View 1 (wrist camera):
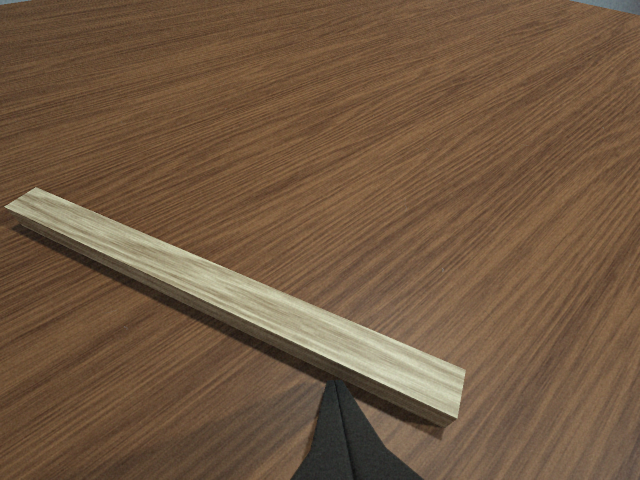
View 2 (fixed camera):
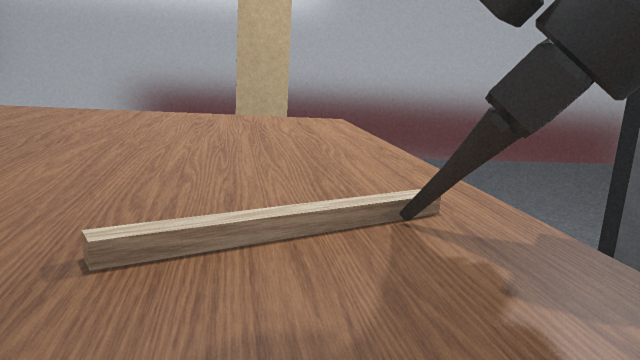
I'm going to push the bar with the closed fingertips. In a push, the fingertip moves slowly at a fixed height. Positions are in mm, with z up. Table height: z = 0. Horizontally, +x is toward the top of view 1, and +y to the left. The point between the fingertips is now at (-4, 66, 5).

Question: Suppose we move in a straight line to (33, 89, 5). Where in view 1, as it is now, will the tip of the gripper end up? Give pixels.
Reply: (288, 314)

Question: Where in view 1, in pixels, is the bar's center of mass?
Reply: (197, 282)

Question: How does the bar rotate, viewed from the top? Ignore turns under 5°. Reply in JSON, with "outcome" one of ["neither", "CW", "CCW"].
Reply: {"outcome": "CCW"}

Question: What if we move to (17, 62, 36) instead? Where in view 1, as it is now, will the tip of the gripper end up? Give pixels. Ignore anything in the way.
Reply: (345, 313)
